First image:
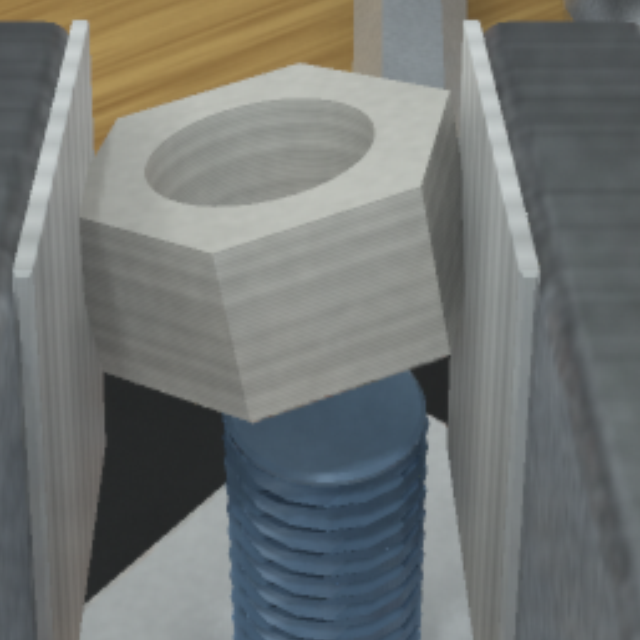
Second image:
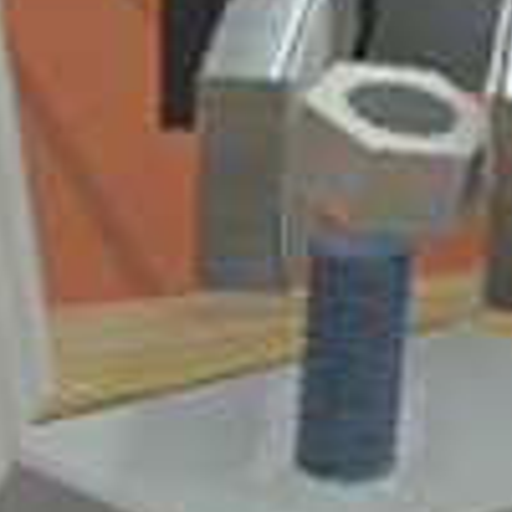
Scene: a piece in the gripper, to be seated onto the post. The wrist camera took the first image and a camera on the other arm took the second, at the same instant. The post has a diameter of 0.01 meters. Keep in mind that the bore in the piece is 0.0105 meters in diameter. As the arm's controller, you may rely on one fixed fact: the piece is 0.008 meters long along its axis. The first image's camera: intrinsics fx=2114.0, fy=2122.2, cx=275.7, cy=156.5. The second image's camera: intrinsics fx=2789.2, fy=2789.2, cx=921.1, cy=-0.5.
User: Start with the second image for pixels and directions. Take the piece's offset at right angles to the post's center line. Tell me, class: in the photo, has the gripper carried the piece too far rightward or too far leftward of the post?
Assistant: It has carried it too far rightward.
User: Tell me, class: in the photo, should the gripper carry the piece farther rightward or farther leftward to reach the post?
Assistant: It should carry it farther leftward.
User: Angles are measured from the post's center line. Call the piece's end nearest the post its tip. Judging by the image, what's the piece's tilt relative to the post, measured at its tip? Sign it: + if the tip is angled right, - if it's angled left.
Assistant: -8°
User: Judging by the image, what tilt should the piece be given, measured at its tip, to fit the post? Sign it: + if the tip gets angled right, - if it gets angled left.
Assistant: 8°
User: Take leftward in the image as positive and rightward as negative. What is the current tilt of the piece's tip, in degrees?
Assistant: 8°
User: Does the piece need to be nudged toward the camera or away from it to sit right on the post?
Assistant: Away from it
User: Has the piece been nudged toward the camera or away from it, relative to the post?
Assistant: Toward it
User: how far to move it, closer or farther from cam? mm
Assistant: farther, 0.7 mm
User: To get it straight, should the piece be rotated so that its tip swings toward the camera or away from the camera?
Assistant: Toward the camera
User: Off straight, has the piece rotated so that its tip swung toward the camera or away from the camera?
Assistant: Away from the camera
